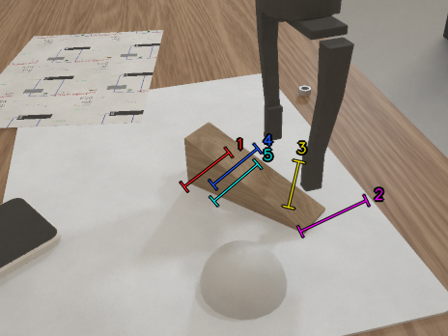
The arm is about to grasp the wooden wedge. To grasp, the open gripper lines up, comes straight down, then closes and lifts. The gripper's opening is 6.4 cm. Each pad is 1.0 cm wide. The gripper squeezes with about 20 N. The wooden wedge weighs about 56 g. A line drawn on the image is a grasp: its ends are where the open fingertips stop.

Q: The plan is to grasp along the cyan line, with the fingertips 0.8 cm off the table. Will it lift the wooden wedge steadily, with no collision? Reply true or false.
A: true
